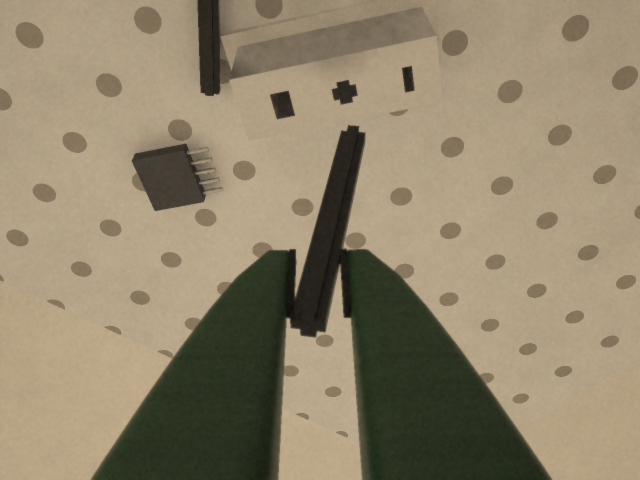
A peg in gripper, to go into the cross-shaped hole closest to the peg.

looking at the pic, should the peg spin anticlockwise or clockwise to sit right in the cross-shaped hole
anticlockwise

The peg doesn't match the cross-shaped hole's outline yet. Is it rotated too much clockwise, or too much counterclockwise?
It's rotated too much clockwise.

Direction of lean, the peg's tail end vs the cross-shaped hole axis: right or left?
left

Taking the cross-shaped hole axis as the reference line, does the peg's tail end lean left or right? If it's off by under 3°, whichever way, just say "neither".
left

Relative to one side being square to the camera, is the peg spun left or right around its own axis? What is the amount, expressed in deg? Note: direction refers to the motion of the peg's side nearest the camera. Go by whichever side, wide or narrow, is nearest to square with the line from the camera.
10.2° left

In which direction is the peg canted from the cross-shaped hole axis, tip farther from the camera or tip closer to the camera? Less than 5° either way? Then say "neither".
neither

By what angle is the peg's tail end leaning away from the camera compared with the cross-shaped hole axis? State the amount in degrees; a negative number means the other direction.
+1.0

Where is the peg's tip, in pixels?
(353, 135)

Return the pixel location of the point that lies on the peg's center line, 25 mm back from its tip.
(341, 183)

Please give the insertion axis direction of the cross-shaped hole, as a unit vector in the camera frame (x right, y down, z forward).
[-0.02, -0.61, 0.79]

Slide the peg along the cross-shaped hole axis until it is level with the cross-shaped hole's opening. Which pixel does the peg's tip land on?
(347, 92)
